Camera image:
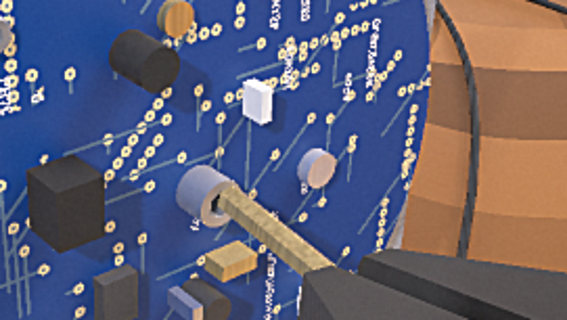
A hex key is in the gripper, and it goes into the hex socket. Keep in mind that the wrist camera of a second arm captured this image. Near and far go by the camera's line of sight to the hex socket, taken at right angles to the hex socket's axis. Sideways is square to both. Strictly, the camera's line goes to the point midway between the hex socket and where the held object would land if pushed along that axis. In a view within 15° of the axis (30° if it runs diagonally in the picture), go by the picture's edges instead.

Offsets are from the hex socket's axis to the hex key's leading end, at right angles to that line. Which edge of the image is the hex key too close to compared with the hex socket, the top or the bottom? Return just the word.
top

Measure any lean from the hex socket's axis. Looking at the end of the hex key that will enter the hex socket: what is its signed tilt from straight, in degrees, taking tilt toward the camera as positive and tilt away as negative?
-4°

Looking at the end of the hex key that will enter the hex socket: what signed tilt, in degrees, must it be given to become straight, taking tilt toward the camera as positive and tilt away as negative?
4°

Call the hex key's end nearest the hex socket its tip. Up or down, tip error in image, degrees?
Up 4°

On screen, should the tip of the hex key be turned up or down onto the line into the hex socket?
down

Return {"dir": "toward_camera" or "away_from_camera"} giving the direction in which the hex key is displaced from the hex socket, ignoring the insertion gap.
{"dir": "toward_camera"}

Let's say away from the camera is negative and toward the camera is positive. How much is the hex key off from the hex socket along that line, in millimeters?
+1.5 mm

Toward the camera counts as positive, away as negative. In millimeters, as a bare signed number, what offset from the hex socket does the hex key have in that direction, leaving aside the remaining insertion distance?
1.5
